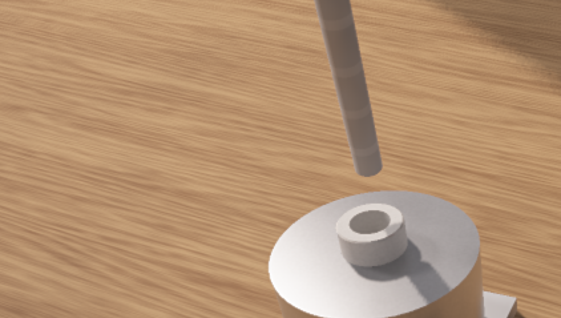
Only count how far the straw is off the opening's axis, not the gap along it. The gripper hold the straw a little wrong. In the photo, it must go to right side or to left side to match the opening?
Left side
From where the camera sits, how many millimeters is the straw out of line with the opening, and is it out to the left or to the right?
2.2 mm, to the right
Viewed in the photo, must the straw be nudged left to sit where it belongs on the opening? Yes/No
Yes
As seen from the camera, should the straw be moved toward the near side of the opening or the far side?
near
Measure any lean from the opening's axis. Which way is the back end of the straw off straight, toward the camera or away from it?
Toward the camera, by 13°.
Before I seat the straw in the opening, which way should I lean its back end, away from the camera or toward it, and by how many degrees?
Away from the camera, by 13 degrees.
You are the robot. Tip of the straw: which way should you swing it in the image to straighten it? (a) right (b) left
b
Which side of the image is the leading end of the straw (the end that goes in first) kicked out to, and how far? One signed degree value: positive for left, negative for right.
-2°
